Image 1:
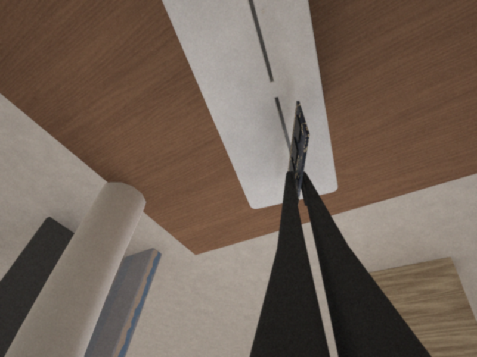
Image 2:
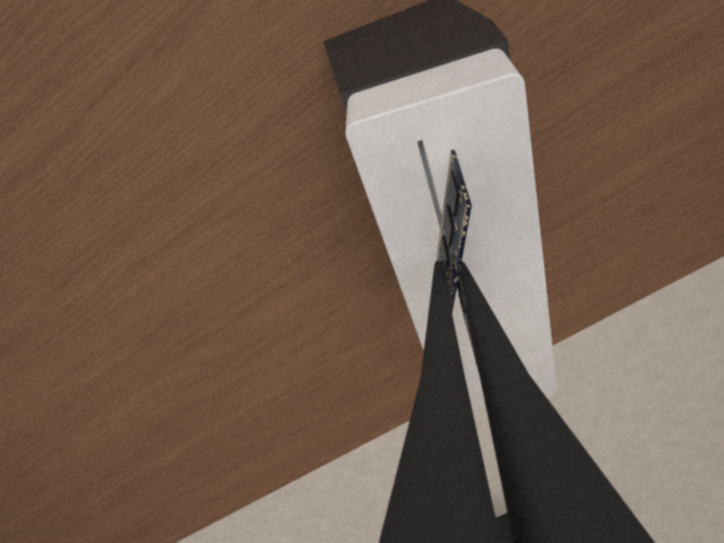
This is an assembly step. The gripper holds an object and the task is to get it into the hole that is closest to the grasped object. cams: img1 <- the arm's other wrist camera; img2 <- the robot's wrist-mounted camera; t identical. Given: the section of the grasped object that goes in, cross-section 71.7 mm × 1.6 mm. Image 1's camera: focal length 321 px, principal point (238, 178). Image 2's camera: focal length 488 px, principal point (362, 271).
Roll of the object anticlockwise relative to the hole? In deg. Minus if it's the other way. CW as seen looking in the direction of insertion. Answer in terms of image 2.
-18
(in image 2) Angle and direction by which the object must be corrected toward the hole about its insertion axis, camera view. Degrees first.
18° counterclockwise
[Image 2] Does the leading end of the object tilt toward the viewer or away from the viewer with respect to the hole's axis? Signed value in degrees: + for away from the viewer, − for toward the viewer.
-2
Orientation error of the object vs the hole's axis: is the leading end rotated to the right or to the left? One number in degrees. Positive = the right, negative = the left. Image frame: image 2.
0
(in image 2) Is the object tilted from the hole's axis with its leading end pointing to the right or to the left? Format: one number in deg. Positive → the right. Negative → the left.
0
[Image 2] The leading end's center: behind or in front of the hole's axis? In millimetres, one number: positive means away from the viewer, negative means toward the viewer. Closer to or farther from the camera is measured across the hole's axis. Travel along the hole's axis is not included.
0.1
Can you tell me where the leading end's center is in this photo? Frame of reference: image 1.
(291, 153)
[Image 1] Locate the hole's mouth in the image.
(289, 146)
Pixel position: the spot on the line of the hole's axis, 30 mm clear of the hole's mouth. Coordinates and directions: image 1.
(295, 176)
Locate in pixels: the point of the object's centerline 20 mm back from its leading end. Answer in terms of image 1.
(295, 173)
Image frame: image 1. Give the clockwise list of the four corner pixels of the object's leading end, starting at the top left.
(296, 103), (298, 103), (287, 194), (284, 194)
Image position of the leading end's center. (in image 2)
(441, 229)
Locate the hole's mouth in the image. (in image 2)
(439, 218)
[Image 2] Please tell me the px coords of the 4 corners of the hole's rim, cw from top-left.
(417, 144), (423, 143), (457, 277), (453, 278)
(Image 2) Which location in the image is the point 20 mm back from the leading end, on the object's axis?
(448, 261)
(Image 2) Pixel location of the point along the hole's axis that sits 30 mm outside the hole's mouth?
(449, 262)
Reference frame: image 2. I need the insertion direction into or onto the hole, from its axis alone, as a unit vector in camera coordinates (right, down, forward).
[0.00, -0.64, 0.77]
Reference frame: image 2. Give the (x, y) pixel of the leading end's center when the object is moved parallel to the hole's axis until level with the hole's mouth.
(439, 218)
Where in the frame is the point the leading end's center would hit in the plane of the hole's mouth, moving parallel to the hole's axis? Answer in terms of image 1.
(289, 146)
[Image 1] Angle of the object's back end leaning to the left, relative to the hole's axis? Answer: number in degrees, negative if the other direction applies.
0
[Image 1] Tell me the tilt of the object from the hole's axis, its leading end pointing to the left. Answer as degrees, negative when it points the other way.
0
